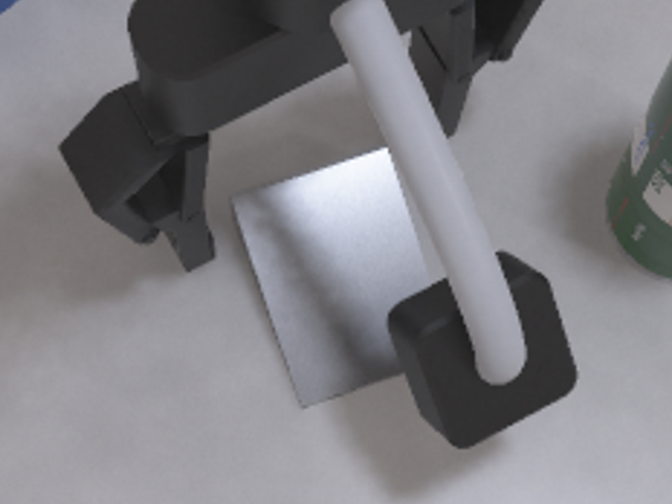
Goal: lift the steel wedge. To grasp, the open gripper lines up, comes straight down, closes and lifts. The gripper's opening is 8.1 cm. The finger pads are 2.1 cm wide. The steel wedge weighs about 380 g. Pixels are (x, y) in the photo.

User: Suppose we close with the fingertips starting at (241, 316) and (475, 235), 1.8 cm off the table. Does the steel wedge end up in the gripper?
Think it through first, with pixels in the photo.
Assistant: Way in: clear.
Between the pads: nothing. They close 0.3 cm short of it.
Answer: No
